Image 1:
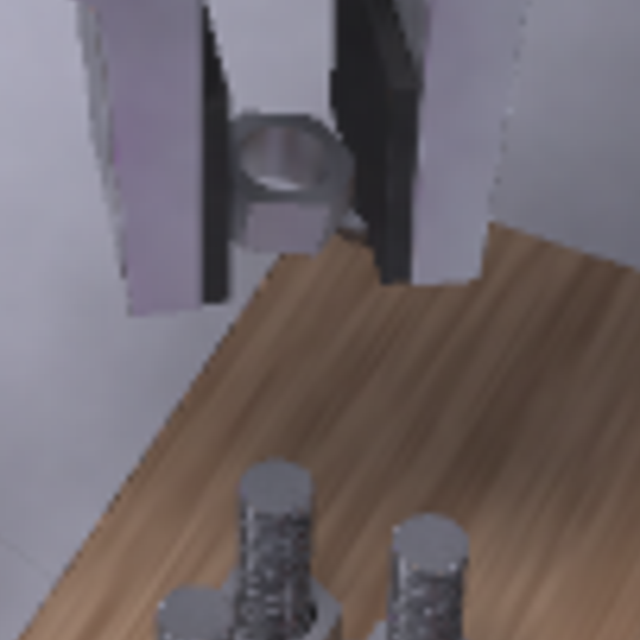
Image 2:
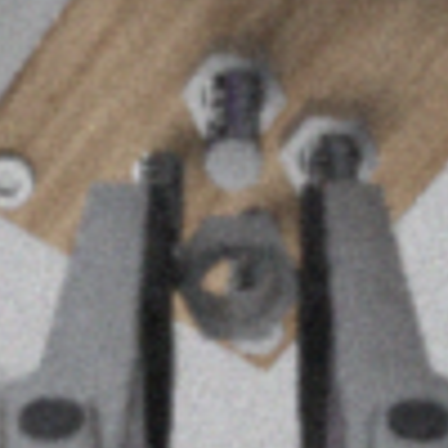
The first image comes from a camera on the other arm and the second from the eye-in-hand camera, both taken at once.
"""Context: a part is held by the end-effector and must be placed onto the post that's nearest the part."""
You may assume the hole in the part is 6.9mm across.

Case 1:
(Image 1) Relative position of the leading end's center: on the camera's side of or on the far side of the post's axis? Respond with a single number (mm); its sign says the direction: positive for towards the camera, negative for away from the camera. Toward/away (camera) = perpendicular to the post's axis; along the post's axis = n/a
-4.0

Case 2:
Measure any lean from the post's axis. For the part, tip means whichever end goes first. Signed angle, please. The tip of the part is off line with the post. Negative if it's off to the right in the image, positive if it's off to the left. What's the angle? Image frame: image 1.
8.2°

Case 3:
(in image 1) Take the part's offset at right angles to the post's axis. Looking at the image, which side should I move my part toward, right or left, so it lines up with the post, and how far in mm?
Right, 0.8 mm

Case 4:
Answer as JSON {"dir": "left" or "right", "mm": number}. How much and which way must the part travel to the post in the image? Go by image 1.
{"dir": "right", "mm": 0.8}

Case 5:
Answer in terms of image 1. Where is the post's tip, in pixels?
(276, 485)

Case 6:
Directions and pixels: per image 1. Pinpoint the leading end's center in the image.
(273, 210)

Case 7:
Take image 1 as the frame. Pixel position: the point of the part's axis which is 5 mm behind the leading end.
(284, 159)

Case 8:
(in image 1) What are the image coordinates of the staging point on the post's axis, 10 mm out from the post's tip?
(279, 395)

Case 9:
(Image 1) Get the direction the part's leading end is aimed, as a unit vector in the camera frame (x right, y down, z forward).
[-0.10, 0.72, 0.69]

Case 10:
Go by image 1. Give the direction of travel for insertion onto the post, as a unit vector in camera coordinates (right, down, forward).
[0.04, 0.72, 0.69]

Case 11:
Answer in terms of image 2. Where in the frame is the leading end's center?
(232, 261)

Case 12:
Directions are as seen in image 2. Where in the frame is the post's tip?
(233, 165)

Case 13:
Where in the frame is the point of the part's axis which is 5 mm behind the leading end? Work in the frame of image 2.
(240, 292)

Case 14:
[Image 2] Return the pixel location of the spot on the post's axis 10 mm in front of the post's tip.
(233, 216)

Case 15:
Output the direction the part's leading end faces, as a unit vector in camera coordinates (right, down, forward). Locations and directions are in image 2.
[-0.14, -0.56, 0.81]

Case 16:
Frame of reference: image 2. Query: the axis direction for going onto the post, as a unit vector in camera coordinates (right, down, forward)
[0.00, -0.56, 0.83]

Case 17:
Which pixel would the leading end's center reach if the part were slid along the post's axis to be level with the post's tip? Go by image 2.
(233, 128)

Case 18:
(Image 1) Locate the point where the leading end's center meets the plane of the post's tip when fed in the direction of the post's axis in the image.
(266, 446)

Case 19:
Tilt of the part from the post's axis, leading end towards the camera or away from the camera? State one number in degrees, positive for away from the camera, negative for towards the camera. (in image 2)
-0.5
